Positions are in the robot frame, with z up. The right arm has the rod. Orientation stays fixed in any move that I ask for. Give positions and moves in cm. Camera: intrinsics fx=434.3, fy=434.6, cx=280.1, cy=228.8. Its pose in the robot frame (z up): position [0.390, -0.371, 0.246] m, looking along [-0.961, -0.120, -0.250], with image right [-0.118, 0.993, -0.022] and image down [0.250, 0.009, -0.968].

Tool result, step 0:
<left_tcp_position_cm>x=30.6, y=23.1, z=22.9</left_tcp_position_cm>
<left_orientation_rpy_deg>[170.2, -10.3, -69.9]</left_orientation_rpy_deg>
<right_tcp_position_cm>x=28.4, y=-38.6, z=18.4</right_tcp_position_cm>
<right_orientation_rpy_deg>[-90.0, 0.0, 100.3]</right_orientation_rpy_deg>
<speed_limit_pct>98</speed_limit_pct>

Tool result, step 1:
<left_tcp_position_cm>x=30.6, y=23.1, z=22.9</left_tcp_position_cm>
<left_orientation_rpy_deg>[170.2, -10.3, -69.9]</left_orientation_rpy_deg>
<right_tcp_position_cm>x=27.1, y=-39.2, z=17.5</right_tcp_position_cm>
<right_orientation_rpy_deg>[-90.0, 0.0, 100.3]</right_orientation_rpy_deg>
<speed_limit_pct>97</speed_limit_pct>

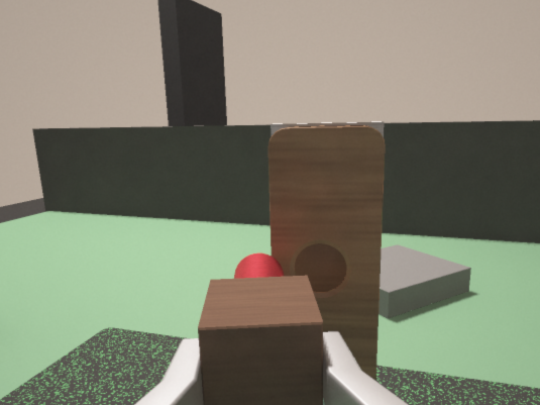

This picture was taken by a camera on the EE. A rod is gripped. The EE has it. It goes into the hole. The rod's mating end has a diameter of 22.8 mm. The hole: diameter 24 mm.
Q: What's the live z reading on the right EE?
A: 17.5

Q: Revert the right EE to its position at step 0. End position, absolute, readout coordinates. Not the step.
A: x=28.4, y=-38.6, z=18.4

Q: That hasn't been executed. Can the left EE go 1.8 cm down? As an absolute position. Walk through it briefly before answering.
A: Now at x=30.6, y=23.1, z=22.9
Move by x=0.0, y=0.0, z=-1.8
x: 30.6 + 0.0 = 30.6
y: 23.1 + 0.0 = 23.1
z: 22.9 - 1.8 = 21.1
Final answer: x=30.6, y=23.1, z=21.1
